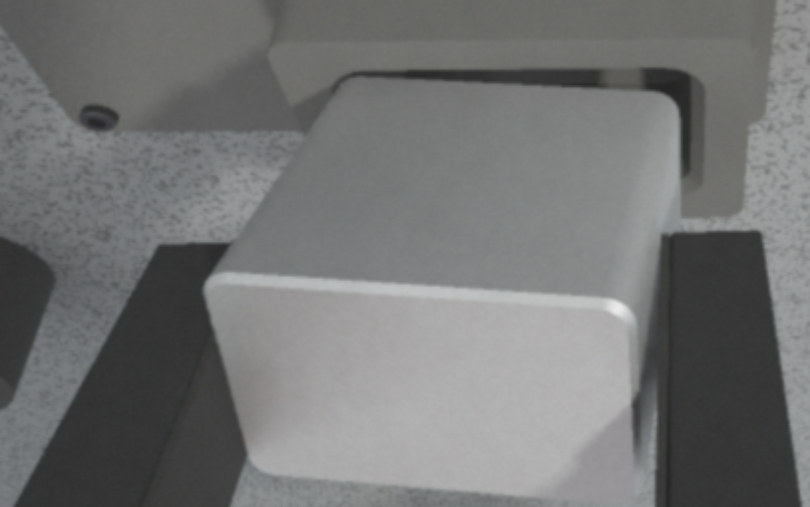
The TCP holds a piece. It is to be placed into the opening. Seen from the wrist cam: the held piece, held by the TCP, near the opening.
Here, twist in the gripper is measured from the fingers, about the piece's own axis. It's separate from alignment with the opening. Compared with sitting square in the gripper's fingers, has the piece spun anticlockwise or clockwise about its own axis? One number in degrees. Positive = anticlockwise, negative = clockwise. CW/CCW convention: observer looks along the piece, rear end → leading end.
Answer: -1.2
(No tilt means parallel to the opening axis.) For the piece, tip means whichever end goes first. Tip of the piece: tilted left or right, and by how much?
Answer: Right by 10.1°
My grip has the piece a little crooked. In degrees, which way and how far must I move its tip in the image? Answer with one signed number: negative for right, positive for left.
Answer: 10.1°
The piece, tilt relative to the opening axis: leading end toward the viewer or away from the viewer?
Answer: Away
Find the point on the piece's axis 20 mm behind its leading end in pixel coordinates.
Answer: (466,297)
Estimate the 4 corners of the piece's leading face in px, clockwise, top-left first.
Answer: (343,77), (673,94), (676,265), (372,245)
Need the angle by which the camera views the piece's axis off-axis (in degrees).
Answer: 39.7
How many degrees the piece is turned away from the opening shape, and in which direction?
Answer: 1.7° counterclockwise
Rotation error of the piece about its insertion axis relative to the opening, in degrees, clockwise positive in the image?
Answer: -1.7
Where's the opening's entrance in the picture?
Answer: (528,139)
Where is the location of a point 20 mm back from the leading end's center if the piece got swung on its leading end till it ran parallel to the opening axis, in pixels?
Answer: (498,344)
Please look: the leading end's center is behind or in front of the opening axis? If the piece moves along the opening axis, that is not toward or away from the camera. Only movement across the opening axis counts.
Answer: In front
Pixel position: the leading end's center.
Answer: (514,174)
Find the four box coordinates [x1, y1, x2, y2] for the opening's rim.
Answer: [340, 75, 691, 195]
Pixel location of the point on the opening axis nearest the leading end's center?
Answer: (524,187)
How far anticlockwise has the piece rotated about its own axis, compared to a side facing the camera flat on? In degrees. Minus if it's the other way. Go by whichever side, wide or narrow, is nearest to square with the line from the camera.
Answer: 21.4
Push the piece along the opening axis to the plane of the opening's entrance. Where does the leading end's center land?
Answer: (519,125)
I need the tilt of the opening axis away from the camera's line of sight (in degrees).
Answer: 58.3
